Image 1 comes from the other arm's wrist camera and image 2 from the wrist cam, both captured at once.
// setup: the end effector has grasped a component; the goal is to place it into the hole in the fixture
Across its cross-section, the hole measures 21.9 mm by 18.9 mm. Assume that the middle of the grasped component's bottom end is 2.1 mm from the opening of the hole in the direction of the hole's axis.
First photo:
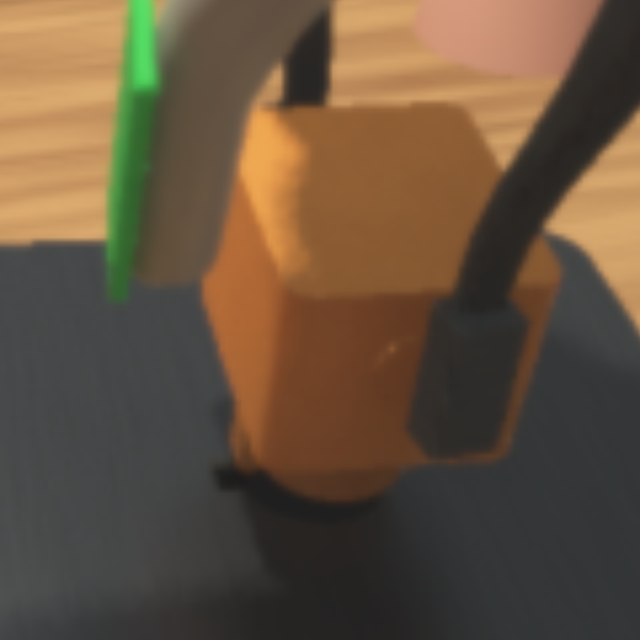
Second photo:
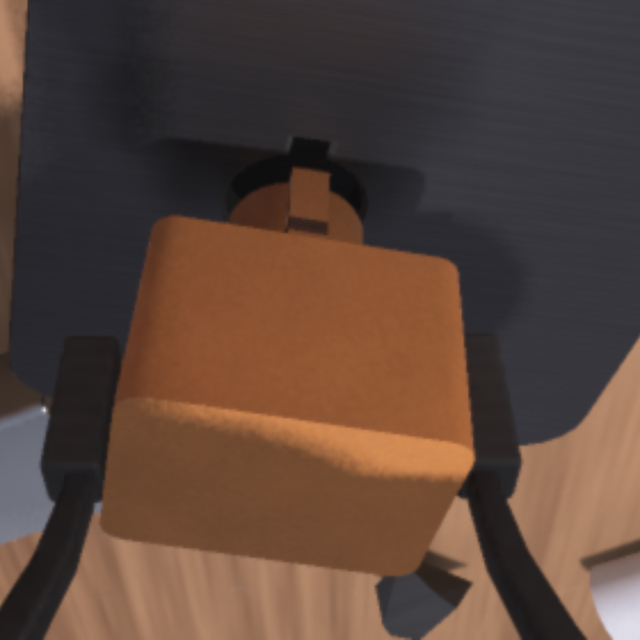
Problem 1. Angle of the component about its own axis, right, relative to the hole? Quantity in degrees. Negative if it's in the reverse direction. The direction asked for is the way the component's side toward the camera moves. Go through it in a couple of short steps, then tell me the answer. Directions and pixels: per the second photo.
Across its tip, its midline runs from (232, 218) to (357, 238)
Matched to the hole, that would run from (232, 216) to (357, 239)
So it's rolled about 2° left
Final answer: -2
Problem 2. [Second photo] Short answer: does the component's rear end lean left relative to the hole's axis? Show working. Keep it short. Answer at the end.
Tip at (295, 228)
30 mm back along its center line: (281, 427)
If it were straight, that would be at (298, 429)
The difference has a component of 16.7 px left
At about 8.72 px/mm, that's 16.7 / 8.72 = 1.9 mm
Its rear end leans asin(1.9 / 30) = 4° that way, so its tip points right
Final answer: yes
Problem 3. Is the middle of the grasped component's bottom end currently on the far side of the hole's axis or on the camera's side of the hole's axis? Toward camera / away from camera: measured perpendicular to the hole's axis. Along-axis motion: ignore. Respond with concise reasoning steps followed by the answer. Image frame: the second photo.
The second photo: tip at (295, 228), hole at (293, 206)
The first photo: tip at (329, 453), hole at (313, 470)
Let g be the gap along the axis, d the offset away from the second photo's camera, and s the offset to the right in the second photo
s ≈ 0.2 mm
In the second photo it looks 2.9 mm out along the axis: 0.74 g + 0.67 d = 2.9
In the first photo it looks 1.6 mm across the axis (right is positive): 0.86 d - 0.5 s = 1.6
Solving: g = 2.1 mm, d = 2.0 mm
Final answer: far side
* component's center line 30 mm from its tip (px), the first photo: (369, 253)
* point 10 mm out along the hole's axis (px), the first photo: (324, 406)
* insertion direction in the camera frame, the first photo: [-0.01, 0.74, 0.67]
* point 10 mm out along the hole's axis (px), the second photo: (294, 264)
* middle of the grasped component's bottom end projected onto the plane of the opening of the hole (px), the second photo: (295, 216)
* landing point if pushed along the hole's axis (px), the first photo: (327, 467)
